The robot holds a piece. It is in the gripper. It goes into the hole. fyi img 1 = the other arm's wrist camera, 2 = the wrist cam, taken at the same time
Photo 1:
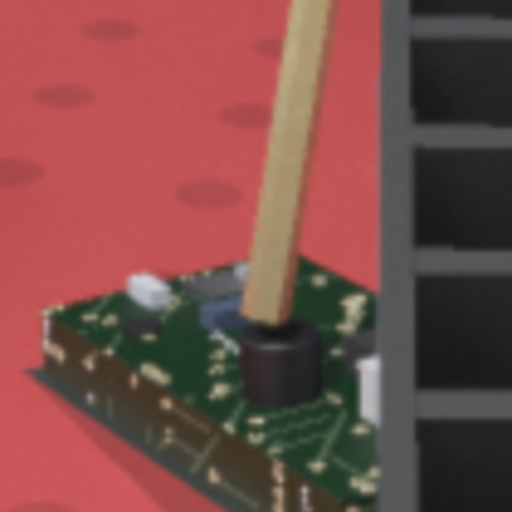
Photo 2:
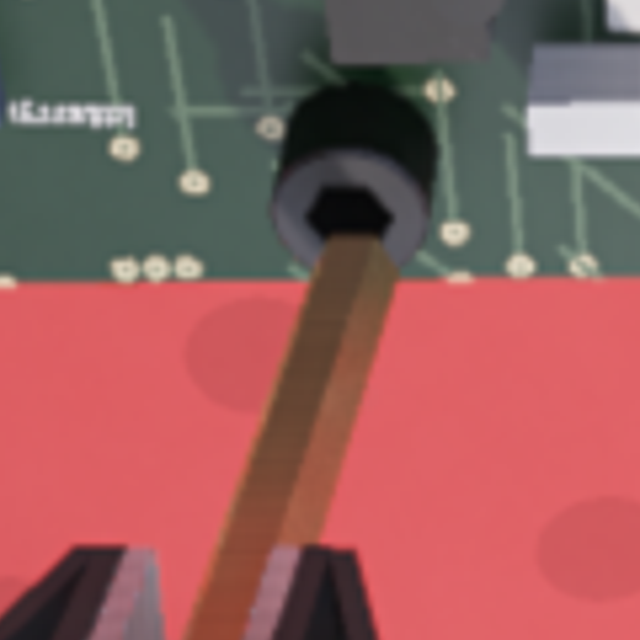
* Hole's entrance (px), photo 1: (280, 331)
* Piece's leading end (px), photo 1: (264, 319)
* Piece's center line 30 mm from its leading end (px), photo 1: (301, 93)
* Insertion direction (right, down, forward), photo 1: [0.03, 0.99, 0.13]
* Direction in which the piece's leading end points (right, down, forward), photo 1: [-0.16, 0.99, -0.01]
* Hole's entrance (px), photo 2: (349, 218)
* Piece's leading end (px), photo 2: (356, 271)
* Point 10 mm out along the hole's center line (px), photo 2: (334, 307)
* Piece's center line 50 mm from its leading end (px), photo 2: (240, 624)
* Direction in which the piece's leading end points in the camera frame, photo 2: [0.02, -0.51, 0.86]
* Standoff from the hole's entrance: 2.4 mm
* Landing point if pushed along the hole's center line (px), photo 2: (360, 250)
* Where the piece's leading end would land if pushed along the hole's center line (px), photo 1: (264, 336)
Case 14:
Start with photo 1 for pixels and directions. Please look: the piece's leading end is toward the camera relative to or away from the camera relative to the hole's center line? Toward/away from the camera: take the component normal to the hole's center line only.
Toward
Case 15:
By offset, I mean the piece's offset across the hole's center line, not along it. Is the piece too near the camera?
Yes
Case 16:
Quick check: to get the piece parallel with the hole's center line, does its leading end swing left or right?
Right
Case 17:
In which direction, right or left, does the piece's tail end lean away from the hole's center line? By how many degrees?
Right, 11°
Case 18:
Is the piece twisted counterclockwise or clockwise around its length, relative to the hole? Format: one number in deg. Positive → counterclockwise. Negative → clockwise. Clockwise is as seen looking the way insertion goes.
0
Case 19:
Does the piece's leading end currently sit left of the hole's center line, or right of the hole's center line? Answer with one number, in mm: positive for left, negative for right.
2.1
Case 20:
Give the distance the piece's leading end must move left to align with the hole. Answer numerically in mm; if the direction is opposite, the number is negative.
-2.1
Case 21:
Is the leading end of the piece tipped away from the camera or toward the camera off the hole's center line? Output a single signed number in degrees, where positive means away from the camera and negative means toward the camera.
-8
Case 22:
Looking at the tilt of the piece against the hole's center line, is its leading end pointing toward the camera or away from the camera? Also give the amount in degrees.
Toward, 8°
